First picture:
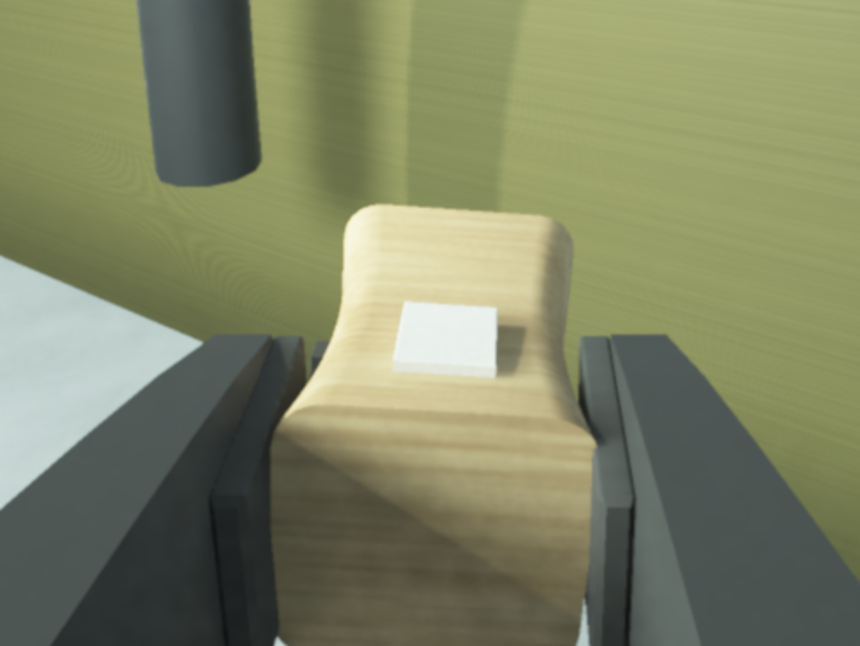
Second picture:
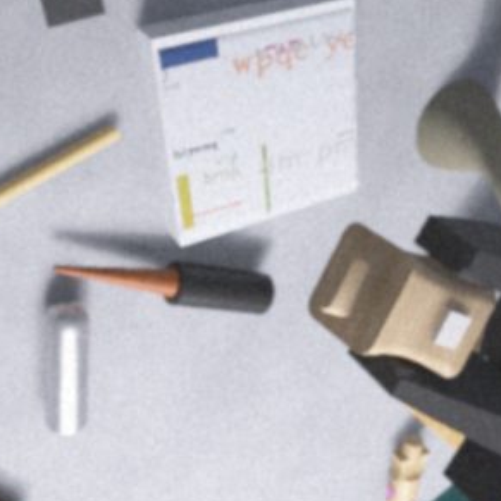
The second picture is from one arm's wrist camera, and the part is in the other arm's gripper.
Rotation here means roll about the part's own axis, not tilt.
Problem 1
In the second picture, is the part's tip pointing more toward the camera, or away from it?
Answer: Toward
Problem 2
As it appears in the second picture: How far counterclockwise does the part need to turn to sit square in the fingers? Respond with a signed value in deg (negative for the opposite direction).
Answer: -4
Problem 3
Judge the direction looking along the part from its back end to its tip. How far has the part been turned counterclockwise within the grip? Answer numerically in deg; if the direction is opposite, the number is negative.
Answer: -4
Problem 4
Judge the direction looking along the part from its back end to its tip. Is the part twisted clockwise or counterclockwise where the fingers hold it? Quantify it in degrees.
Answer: Clockwise, 4°
